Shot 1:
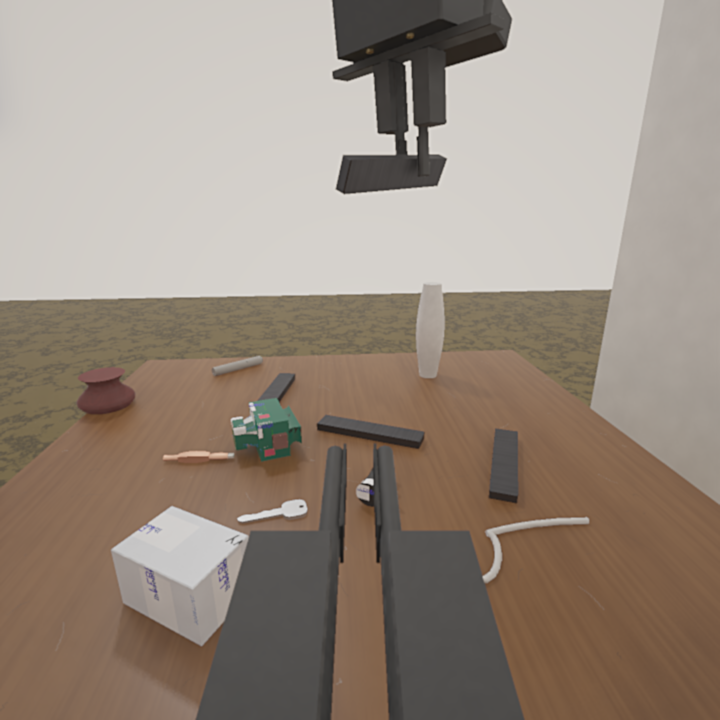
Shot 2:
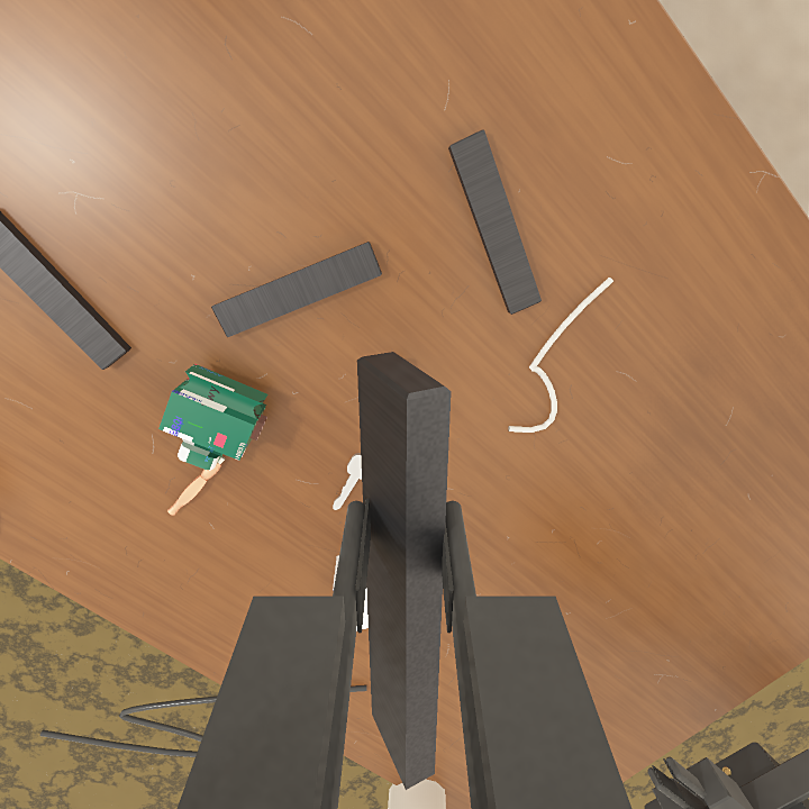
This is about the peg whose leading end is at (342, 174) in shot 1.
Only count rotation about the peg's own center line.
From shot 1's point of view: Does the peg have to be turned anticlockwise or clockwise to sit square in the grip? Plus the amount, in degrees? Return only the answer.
Anticlockwise, 27°

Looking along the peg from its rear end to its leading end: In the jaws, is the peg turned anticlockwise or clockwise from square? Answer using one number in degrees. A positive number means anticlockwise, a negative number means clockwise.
27

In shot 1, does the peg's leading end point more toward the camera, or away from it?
Toward
